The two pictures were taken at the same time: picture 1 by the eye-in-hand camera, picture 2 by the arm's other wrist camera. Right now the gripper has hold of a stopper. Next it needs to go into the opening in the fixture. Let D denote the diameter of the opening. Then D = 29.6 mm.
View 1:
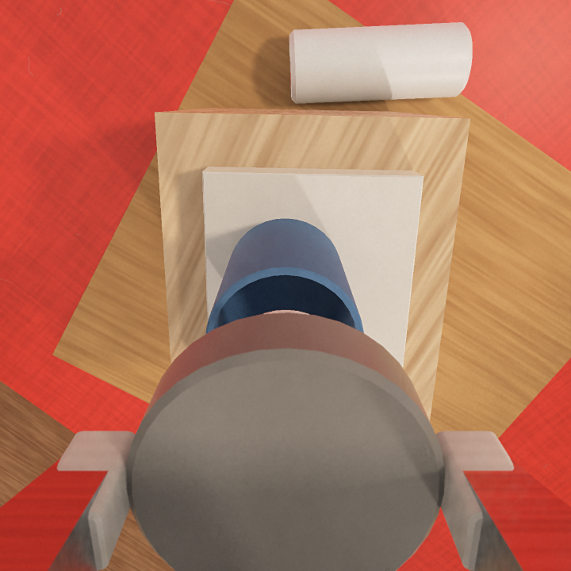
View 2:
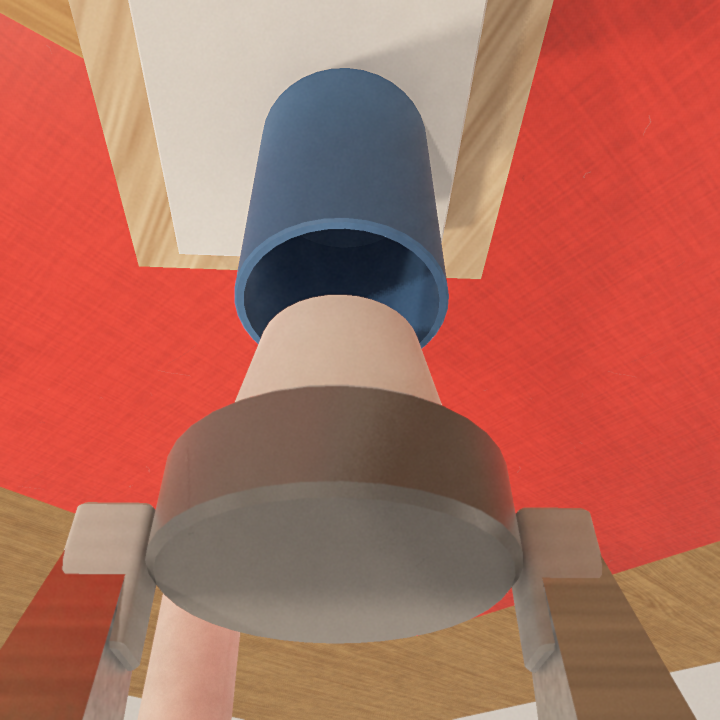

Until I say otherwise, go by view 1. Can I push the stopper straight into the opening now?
Yes. It's lined up and straight, so slide it straight in.

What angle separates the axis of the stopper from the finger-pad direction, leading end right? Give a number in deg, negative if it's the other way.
0.1
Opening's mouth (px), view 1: (284, 343)
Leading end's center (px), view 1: (285, 365)
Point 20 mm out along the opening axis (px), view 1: (284, 396)
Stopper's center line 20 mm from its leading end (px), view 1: (285, 430)
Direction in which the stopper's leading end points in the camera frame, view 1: [0.00, -0.34, 0.94]
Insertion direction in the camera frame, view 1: [0.00, -0.34, 0.94]
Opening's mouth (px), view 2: (341, 307)
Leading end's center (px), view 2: (339, 352)
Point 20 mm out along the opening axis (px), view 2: (339, 413)
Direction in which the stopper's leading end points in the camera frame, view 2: [-0.01, -0.75, 0.66]
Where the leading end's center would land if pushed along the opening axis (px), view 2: (340, 307)
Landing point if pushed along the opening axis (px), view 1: (285, 343)
